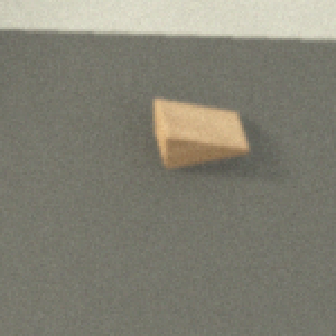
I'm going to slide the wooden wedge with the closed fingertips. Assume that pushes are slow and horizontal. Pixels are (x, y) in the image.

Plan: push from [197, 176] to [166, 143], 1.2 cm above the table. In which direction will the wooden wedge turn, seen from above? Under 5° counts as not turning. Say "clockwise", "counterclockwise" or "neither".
clockwise
